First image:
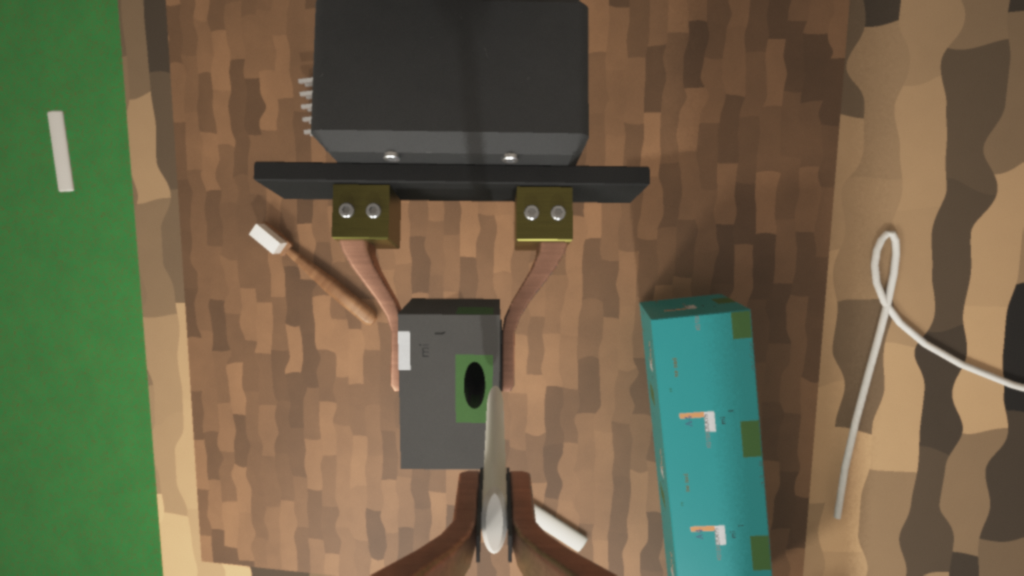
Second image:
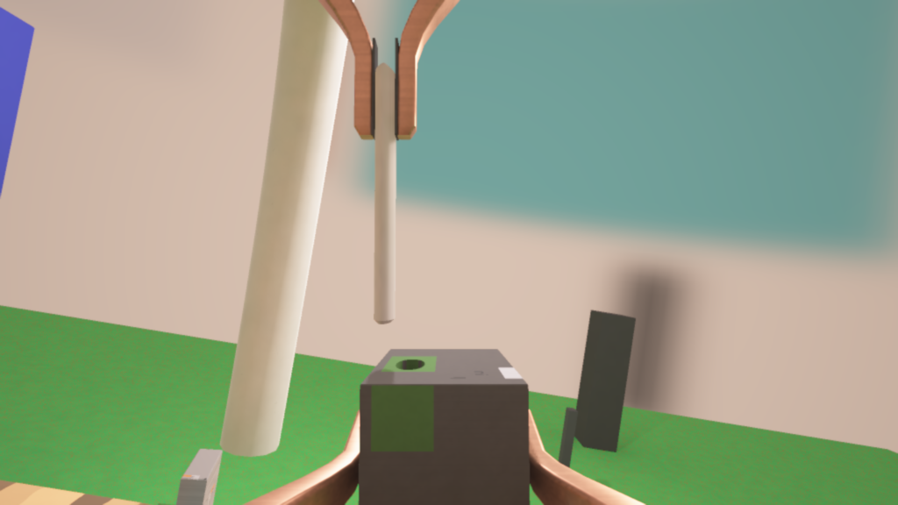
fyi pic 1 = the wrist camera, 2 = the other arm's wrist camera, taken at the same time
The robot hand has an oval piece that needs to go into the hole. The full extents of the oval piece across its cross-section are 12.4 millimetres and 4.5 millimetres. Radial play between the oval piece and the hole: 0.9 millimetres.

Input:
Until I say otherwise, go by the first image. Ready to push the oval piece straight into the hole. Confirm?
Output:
No. Move the oval piece 6.2 mm left and 2.7 mm towards the camera. Then push it straight in.
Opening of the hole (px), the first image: [474, 385]
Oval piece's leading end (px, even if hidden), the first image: [495, 406]
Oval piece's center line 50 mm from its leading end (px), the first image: [494, 501]
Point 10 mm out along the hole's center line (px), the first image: [473, 397]
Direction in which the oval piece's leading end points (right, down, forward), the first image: [-0.02, -0.14, 0.99]
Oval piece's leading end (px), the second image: [384, 322]
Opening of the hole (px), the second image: [410, 364]
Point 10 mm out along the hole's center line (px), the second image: [410, 317]
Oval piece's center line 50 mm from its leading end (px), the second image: [385, 102]
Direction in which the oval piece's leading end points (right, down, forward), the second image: [0.00, 1.00, -0.05]
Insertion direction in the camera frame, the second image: [0.00, 1.00, -0.07]
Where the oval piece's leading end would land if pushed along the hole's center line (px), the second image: [384, 362]
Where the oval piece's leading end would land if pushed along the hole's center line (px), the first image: [495, 395]
